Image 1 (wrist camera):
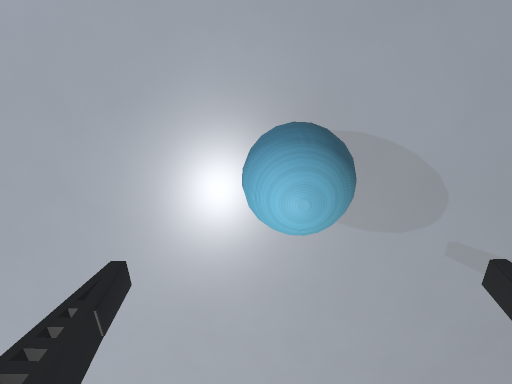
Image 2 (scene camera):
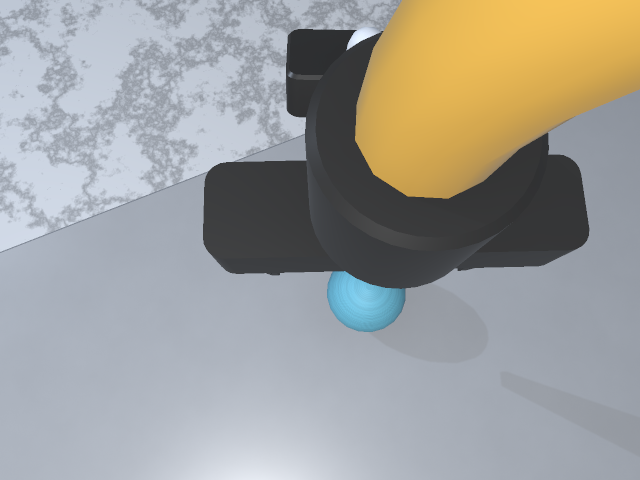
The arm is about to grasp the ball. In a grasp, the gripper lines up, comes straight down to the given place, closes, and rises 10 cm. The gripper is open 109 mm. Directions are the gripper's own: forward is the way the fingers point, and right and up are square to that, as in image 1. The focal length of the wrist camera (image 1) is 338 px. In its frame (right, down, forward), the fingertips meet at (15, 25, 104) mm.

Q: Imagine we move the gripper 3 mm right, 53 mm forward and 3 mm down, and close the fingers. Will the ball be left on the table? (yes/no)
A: yes
